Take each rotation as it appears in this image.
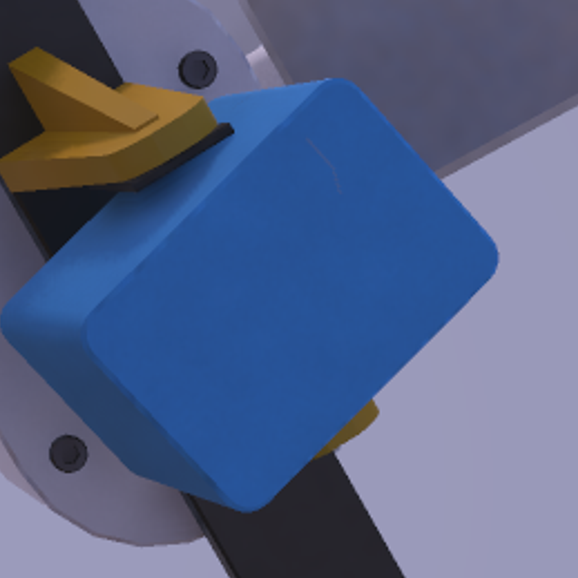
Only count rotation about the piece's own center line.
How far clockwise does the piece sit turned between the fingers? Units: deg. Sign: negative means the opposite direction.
-13
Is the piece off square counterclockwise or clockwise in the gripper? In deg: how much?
counterclockwise, 13 degrees
